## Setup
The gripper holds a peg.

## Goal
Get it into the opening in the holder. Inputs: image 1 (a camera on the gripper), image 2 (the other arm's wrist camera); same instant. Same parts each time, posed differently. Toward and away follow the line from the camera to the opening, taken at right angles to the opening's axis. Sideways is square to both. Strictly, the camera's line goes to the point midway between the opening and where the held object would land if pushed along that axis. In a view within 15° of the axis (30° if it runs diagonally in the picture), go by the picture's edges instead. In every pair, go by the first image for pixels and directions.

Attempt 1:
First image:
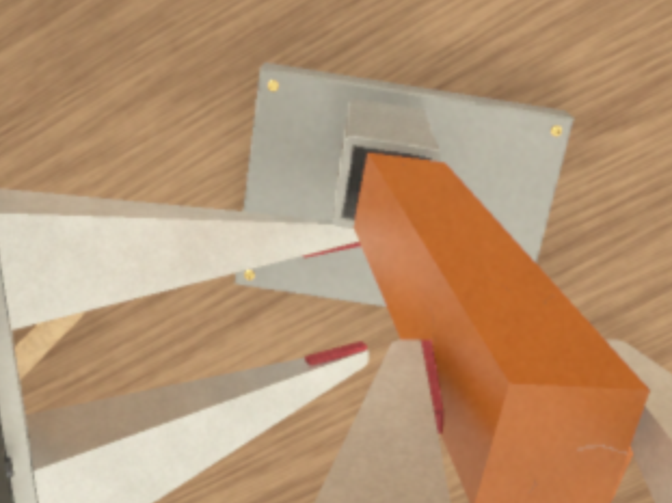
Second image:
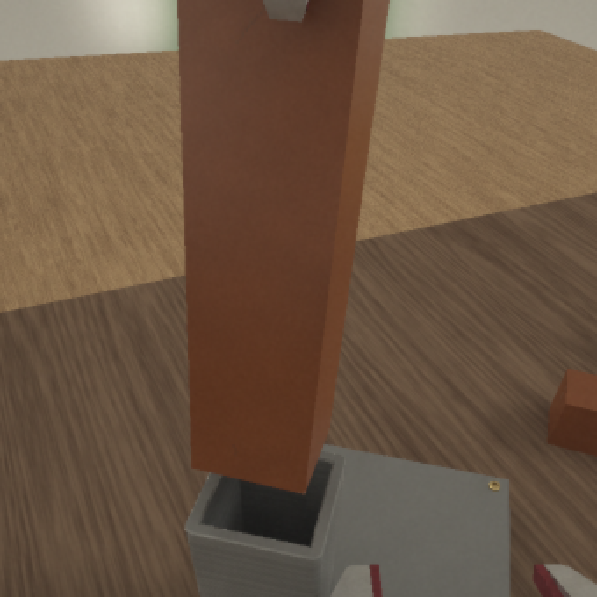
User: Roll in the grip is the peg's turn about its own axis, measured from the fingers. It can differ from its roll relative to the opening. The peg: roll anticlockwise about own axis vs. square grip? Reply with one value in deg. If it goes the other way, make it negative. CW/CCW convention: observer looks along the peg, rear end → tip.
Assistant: -11.1

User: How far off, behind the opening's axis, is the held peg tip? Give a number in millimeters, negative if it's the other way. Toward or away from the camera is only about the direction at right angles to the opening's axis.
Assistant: -0.9

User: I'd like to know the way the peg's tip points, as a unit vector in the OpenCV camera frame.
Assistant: [-0.17, -0.34, 0.92]

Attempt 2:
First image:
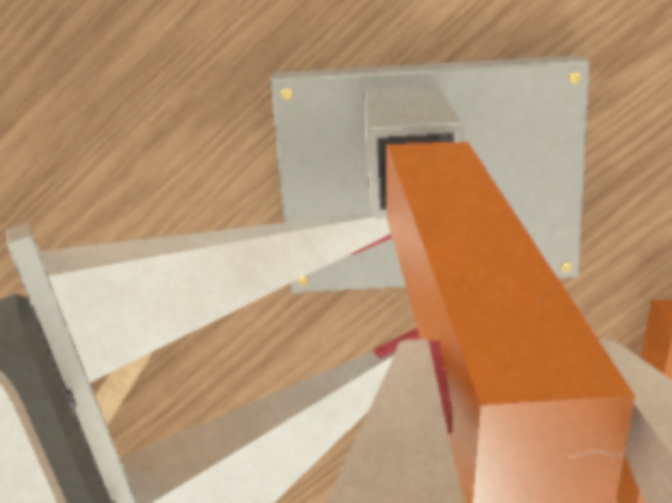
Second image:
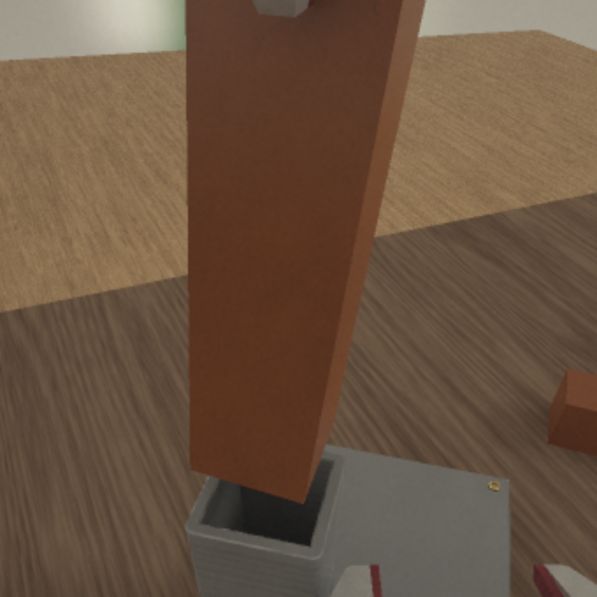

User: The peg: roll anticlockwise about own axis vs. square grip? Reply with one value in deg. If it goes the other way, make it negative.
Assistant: -0.3

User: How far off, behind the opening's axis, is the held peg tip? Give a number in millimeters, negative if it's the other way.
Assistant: -0.8

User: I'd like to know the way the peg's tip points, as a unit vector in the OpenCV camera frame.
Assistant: [-0.09, -0.40, 0.91]

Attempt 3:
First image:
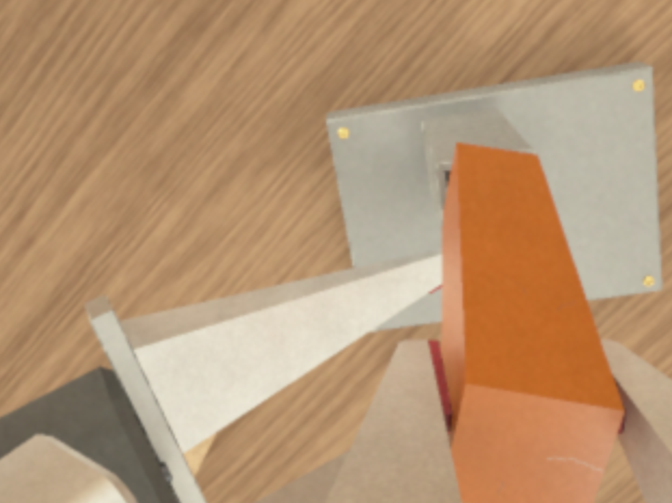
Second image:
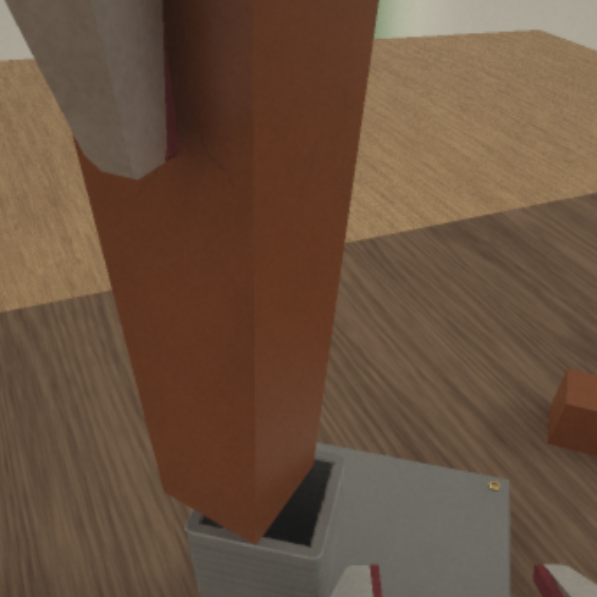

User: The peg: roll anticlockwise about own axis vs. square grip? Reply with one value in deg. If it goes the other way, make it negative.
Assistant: -7.7

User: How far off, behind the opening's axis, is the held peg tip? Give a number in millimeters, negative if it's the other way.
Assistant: -6.0

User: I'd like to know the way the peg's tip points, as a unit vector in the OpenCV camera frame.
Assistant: [0.12, -0.38, 0.92]

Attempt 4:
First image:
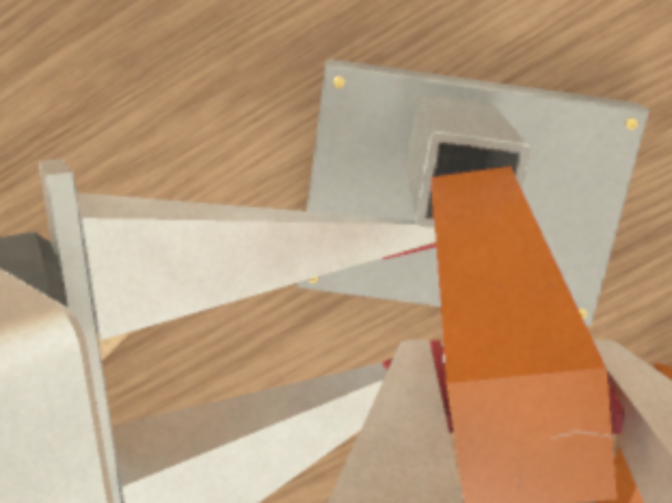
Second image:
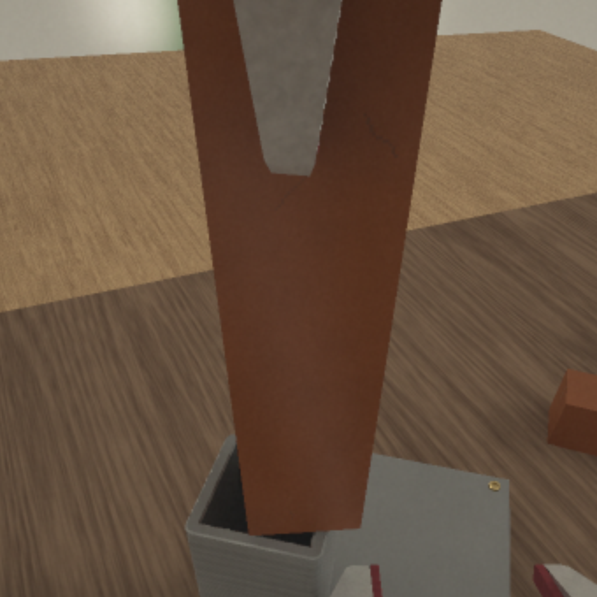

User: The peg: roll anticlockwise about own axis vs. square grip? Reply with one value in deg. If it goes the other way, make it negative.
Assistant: 8.9

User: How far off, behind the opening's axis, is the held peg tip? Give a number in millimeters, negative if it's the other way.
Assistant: 6.3

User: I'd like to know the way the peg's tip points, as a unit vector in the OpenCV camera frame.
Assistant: [0.08, -0.29, 0.95]

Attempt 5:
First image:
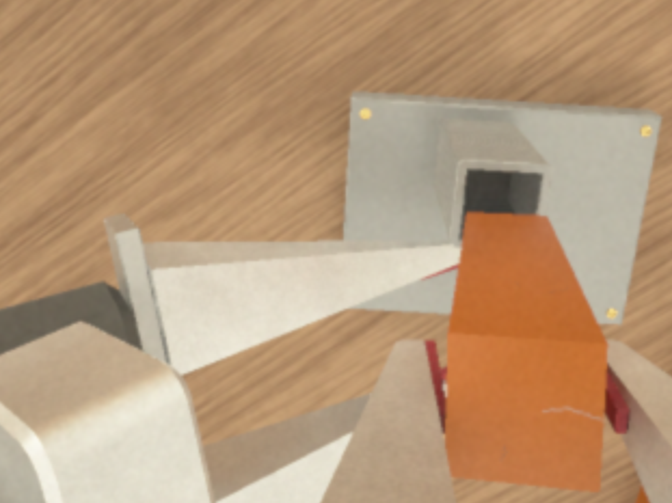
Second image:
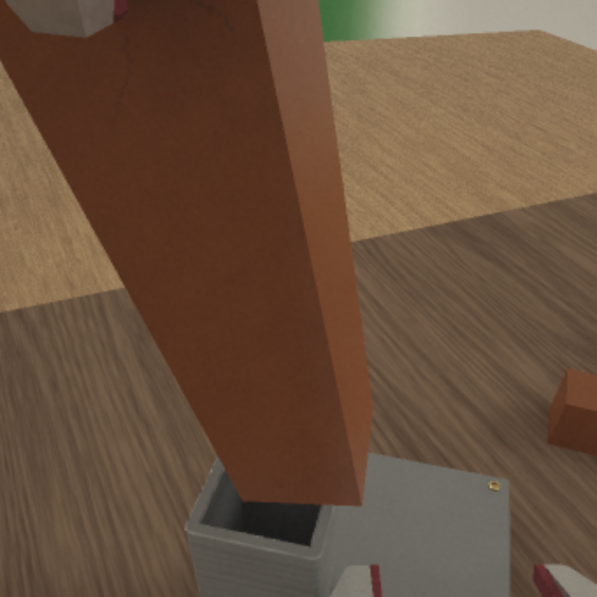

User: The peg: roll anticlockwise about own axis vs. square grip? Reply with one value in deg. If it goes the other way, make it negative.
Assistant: -1.0

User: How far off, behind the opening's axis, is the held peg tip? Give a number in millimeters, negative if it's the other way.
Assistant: 6.9

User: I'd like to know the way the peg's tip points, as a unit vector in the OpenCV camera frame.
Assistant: [0.18, -0.12, 0.98]

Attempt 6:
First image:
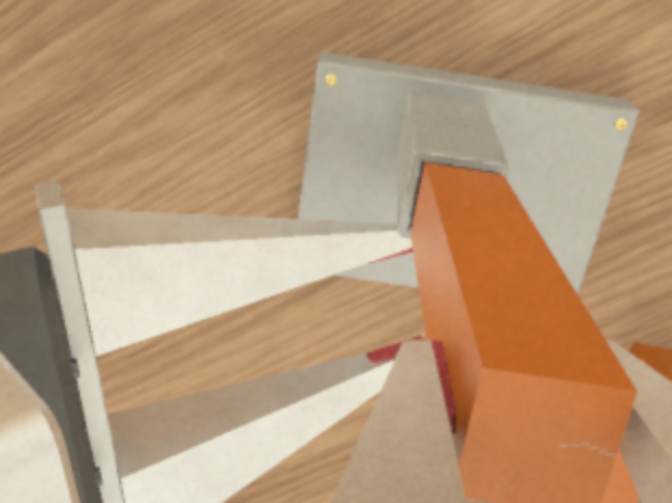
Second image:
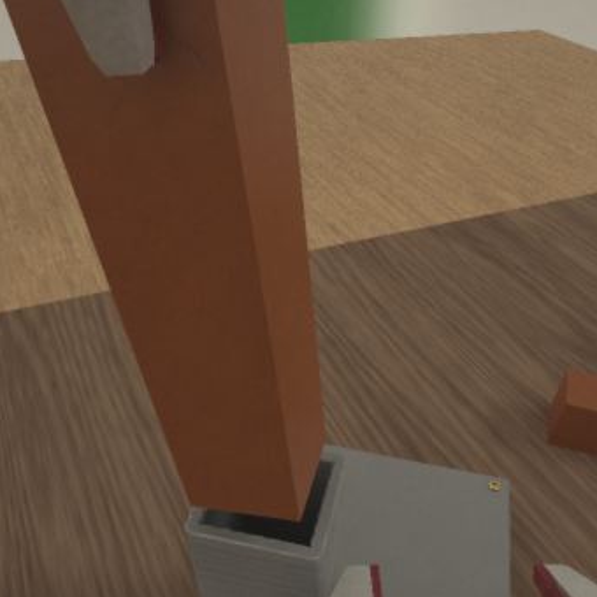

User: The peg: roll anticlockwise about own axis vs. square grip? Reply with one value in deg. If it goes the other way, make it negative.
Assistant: -9.9

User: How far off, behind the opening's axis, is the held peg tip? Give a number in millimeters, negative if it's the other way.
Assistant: -1.6

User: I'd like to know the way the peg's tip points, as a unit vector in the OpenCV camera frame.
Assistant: [0.01, -0.30, 0.95]
